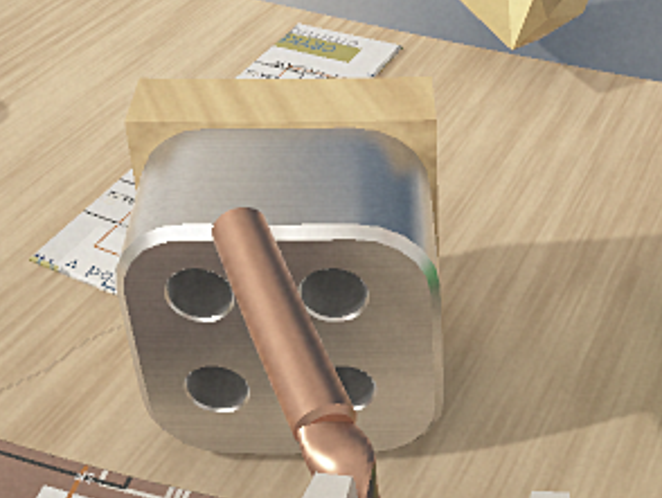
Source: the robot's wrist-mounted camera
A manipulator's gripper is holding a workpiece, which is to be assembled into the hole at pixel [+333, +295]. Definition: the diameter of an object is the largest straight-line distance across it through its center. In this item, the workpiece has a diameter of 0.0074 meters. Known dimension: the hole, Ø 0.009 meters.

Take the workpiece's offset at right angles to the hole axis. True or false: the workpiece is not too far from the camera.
True
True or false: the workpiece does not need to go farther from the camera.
False
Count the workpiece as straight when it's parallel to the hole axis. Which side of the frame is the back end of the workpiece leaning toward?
Right
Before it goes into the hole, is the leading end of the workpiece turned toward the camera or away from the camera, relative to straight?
toward
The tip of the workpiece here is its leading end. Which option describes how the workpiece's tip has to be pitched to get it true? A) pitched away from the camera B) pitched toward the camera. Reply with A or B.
A
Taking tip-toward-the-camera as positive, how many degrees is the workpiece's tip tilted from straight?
5 degrees
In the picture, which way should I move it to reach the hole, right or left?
right
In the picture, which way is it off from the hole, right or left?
left
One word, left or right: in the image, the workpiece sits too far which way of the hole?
left
